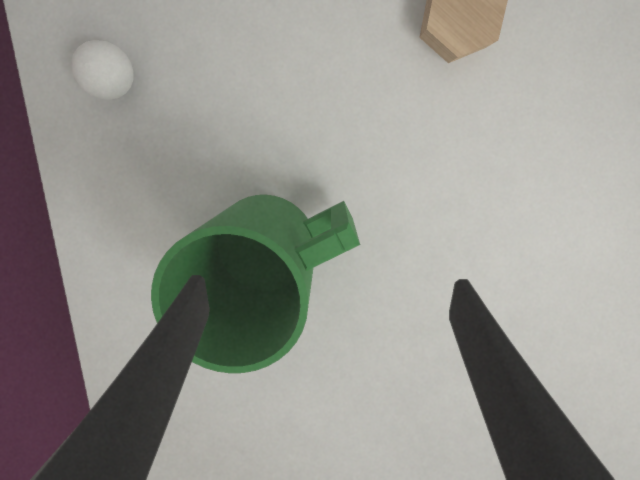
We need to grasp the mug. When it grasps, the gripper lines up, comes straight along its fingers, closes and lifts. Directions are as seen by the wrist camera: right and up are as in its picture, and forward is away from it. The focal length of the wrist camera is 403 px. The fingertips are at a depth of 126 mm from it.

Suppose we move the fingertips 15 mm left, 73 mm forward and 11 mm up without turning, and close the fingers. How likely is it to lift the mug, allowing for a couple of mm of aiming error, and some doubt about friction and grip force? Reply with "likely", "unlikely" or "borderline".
likely
